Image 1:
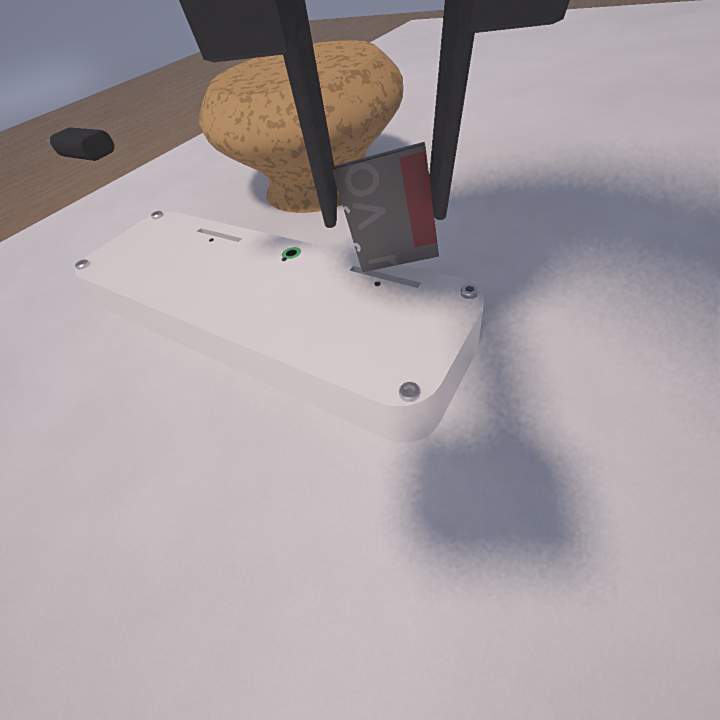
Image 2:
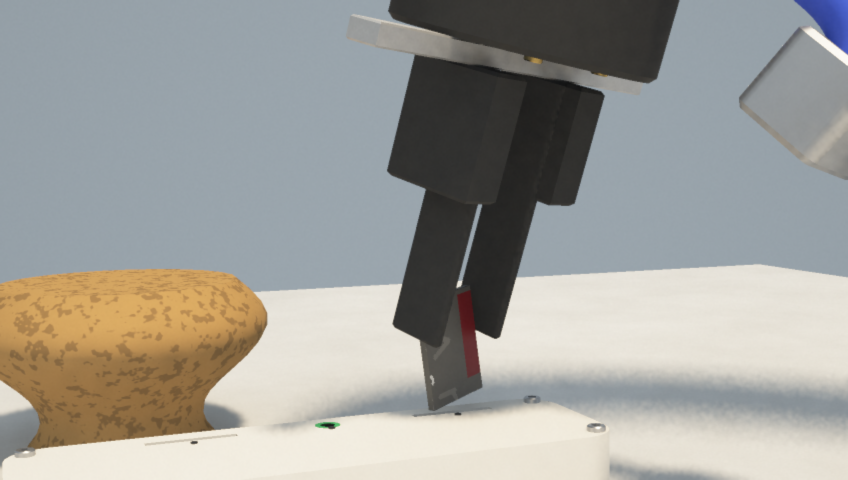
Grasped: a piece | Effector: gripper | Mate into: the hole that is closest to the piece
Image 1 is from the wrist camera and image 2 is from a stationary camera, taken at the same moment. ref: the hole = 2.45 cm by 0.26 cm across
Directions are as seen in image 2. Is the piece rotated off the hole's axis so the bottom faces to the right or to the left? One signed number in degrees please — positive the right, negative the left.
6
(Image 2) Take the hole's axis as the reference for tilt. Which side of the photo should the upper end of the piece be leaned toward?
The right.
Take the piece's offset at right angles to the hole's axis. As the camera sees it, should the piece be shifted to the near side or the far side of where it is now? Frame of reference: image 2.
the near side
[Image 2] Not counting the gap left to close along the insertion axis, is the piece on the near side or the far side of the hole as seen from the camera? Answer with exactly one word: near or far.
far
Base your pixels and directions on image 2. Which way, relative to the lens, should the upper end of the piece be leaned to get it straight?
Away from the lens
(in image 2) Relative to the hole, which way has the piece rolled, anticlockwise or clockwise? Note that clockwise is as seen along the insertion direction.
Anticlockwise
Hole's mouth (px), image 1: (383, 276)
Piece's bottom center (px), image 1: (399, 263)
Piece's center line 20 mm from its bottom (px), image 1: (386, 201)
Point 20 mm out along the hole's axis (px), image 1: (376, 217)
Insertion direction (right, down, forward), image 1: [0.15, 0.64, 0.76]
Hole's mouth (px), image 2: (452, 411)
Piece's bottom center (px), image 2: (456, 398)
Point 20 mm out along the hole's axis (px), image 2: (451, 344)
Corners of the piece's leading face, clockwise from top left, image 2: (428, 410), (477, 387), (482, 387), (434, 411)
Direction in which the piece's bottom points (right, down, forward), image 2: [0.13, 0.98, 0.13]
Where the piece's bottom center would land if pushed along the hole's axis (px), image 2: (456, 407)
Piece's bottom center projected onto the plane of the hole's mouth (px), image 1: (400, 269)
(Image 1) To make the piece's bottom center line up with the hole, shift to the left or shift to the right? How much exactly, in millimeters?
5.3 mm left
